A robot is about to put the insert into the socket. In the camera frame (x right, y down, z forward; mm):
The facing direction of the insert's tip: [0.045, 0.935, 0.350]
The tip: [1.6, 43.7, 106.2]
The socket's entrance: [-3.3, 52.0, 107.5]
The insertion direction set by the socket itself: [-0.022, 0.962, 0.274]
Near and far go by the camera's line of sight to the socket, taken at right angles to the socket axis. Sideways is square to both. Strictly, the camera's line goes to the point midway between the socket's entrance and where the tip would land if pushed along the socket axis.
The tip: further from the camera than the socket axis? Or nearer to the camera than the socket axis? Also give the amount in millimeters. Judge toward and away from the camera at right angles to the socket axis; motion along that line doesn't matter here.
Further, 1.0 mm

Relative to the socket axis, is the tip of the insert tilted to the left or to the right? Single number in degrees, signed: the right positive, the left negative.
+4

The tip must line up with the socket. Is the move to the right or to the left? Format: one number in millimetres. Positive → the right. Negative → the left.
-4.7

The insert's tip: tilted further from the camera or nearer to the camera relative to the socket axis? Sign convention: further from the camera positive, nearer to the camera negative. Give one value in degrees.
+5
